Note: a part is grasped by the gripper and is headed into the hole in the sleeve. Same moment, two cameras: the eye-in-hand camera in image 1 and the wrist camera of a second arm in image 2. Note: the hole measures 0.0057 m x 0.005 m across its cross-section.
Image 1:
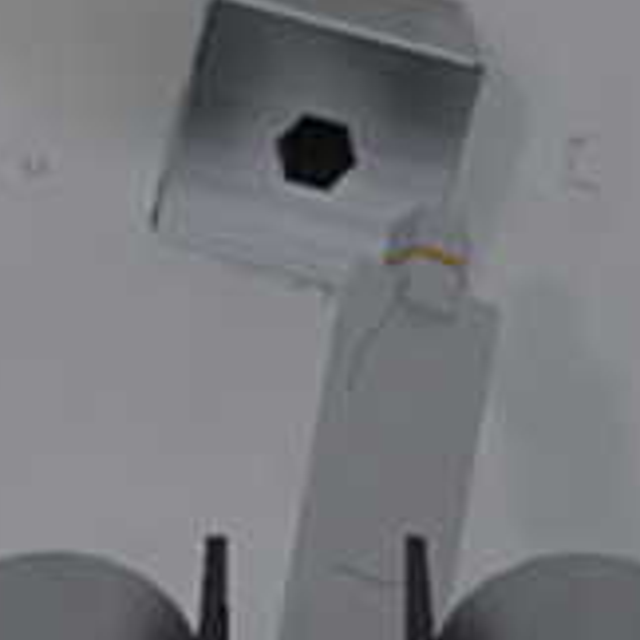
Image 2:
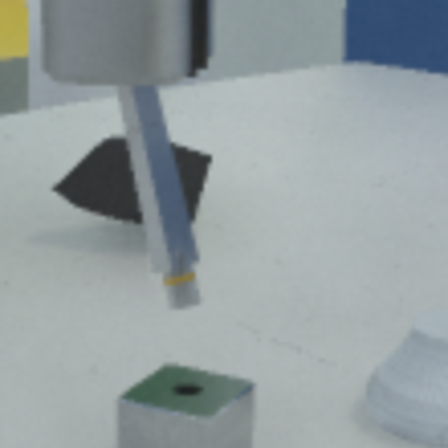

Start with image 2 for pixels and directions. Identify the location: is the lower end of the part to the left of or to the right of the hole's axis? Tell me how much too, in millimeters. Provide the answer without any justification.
0.5 mm left

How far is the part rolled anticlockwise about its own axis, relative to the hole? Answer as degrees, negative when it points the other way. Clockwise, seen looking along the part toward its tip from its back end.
-3.5

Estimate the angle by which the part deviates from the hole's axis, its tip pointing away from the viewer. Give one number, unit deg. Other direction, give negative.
-12.4

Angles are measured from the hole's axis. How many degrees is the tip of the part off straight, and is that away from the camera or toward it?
12.4°, toward the camera

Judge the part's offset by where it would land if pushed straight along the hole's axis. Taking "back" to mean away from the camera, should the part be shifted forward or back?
back

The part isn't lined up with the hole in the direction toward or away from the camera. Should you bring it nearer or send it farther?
Farther
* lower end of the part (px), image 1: (432, 236)
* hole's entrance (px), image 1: (316, 153)
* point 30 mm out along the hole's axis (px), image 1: (319, 323)
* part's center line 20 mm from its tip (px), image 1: (392, 453)
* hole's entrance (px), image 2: (187, 389)
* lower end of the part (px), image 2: (185, 306)
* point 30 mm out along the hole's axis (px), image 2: (190, 229)
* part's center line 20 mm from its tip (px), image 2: (160, 191)
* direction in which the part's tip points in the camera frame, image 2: [0.22, 0.96, 0.16]
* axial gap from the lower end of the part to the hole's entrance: 18.4 mm
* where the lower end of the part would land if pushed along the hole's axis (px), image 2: (184, 405)
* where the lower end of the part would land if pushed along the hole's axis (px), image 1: (417, 141)

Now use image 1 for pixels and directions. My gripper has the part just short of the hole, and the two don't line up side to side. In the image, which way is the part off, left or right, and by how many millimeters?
Right, 7.2 mm

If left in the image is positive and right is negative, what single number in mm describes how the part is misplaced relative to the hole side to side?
-7.2 mm
